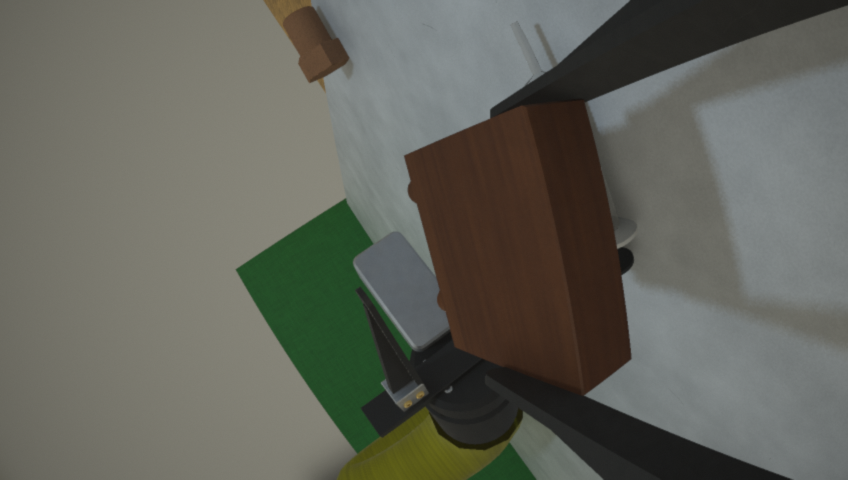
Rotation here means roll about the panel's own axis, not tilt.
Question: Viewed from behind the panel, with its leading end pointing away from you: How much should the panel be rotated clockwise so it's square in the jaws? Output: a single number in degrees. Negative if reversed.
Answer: 18
